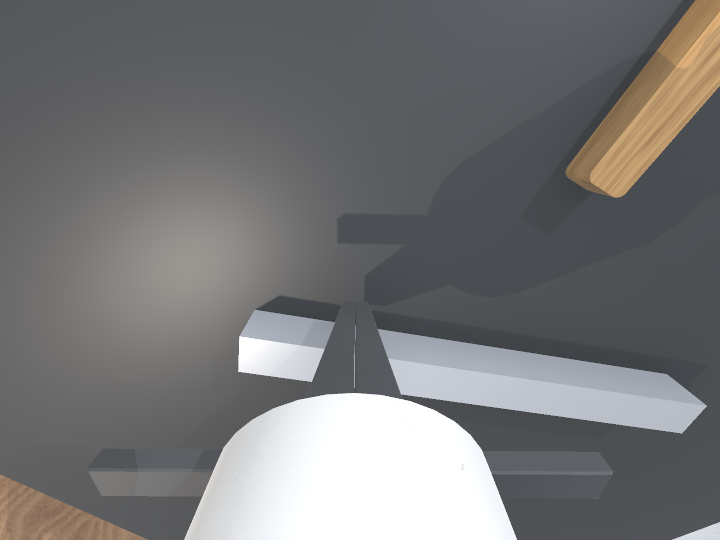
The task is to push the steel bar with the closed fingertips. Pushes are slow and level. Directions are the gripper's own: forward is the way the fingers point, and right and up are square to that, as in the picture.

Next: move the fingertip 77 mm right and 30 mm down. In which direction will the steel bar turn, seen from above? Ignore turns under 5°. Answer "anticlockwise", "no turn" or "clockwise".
no turn

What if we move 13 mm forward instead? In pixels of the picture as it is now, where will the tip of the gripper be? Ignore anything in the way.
(355, 302)

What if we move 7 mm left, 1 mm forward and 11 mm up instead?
(339, 295)

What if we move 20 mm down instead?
(354, 348)

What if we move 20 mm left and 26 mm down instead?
(315, 358)
